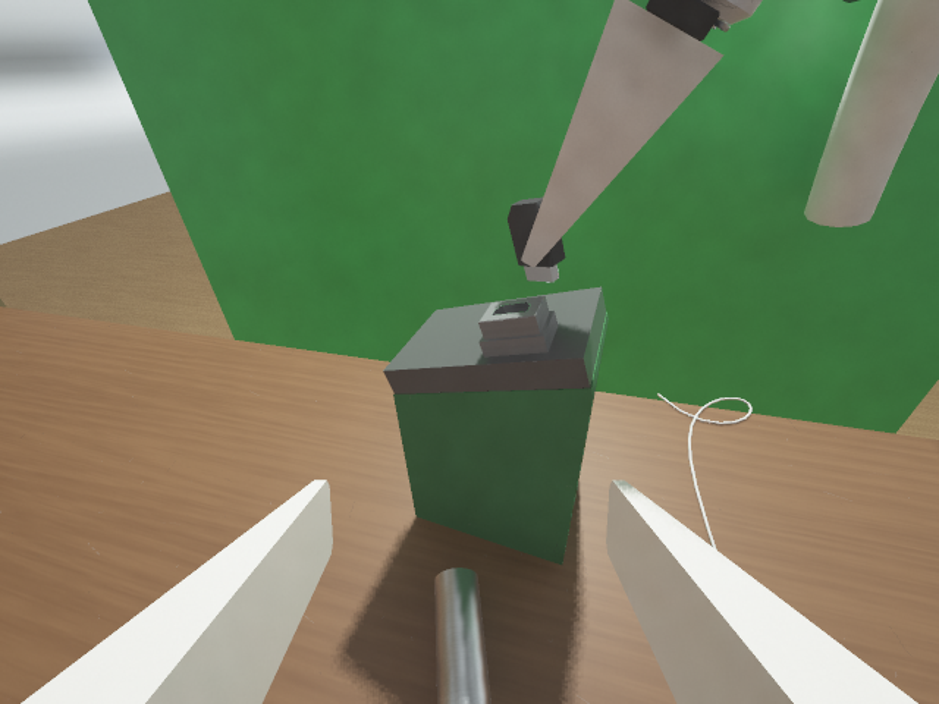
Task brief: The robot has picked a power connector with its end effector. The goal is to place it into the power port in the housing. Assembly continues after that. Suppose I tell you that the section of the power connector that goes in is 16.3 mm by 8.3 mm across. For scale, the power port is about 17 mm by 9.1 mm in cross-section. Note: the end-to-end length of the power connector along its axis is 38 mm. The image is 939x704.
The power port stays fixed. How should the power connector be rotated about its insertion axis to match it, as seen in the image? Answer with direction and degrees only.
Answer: counterclockwise 25 degrees

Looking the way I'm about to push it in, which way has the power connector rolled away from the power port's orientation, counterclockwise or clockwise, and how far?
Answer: Clockwise, 25°.

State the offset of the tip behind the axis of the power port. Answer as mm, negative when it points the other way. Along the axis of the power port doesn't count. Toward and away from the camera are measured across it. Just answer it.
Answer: 23.1

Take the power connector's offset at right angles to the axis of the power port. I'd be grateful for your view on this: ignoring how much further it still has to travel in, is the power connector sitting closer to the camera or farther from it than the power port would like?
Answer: farther
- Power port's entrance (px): (511, 308)
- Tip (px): (544, 278)
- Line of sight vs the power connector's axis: 70 deg
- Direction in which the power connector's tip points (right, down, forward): [0.28, 0.84, 0.46]
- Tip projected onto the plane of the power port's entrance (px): (545, 279)
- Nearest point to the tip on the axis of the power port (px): (511, 306)
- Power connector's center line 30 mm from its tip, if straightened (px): (530, 219)
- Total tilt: 2 deg
